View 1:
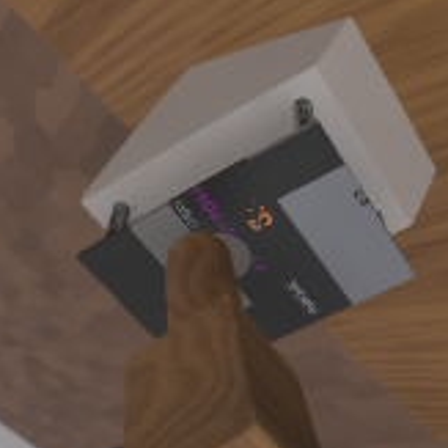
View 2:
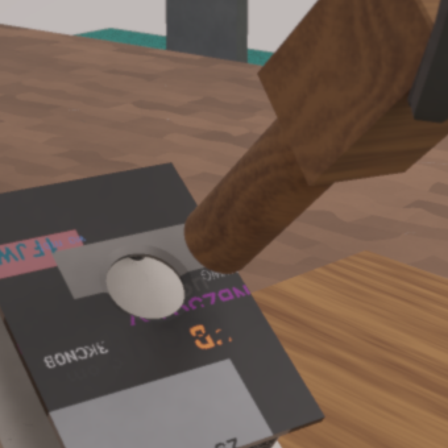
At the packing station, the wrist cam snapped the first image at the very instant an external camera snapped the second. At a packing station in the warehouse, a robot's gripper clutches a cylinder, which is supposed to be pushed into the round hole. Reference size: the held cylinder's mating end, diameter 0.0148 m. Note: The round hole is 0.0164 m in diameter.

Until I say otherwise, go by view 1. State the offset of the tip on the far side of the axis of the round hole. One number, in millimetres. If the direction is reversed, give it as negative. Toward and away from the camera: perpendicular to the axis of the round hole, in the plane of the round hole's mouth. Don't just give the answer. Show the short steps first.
View 1: tip at (198, 259), round hole at (218, 262)
View 2: tip at (213, 244), round hole at (147, 282)
Let g be the gap along the axis, d the offset away from view 1's camera, and s the offset to the right in view 1
s ≈ -4.7 mm
In view 1 it looks -0.5 mm out along the axis: 0.62 g + 0.79 d + 0.02 s = -0.5
In view 2 it looks 9.4 mm across the axis (right is positive): -1.0 d + 0.08 s = 9.4
Solving: g = 11.8 mm, d = -9.8 mm
Answer: -9.8
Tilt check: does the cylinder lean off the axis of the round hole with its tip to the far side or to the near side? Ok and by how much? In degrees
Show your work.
Tip at (198, 259)
50 mm back along its center line: (217, 394)
If it were straight, that would be at (183, 438)
The difference has a component of 39.8 px to the near side
At about 3.77 px/mm, that's 39.8 / 3.77 = 10.6 mm
Its tail end leans asin(10.6 / 50) = 12° that way, so its tip points to the far side
Answer: Far side, 12°
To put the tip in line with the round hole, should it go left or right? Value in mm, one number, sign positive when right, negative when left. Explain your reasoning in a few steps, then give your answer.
Tip at (198, 259), round hole at (218, 262)
Gap along the axis ≈ 11.8 mm
Pushed straight in, it lands at (201, 228)
Its miss has a component of 19.7 px left
Scale that way ≈ 4.14 px/mm
Offset = 19.7 / 4.14 = 4.8 mm
Answer: +4.8
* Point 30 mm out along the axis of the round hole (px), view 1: (213, 349)
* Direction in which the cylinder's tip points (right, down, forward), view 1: [-0.21, -0.45, 0.87]
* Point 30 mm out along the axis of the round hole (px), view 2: (186, 182)
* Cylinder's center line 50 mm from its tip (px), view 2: (358, 97)
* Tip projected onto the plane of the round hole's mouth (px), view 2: (197, 280)
